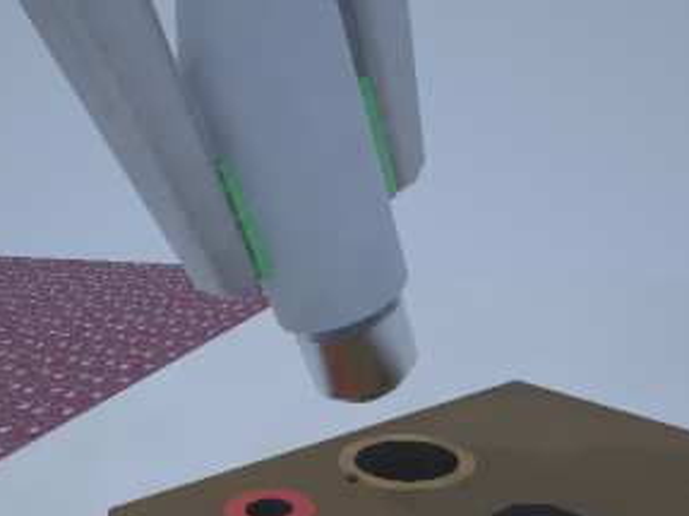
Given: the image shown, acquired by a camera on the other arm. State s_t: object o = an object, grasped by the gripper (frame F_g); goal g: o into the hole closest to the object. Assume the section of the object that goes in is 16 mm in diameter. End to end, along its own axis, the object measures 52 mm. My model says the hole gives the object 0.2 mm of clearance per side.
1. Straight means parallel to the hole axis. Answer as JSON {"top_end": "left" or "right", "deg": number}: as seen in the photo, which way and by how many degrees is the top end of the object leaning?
{"top_end": "left", "deg": 17.0}
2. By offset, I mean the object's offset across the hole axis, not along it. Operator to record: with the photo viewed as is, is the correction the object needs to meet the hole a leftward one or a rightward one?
Rightward
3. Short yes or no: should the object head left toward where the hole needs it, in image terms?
No
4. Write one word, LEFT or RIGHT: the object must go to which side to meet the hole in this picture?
RIGHT
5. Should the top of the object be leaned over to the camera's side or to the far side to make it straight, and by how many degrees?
To the far side, 13.7 degrees.
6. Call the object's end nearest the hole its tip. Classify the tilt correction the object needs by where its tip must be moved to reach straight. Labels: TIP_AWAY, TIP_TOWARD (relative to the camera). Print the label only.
TIP_TOWARD
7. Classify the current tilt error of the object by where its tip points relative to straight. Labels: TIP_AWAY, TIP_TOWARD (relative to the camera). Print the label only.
TIP_AWAY
